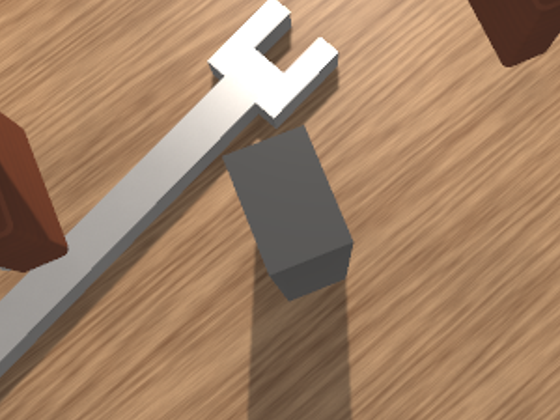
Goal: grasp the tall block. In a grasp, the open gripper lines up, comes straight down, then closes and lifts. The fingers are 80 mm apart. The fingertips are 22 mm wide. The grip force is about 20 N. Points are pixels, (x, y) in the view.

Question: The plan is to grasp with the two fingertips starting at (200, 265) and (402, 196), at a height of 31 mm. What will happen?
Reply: It's held firmly, and lifts cleanly.
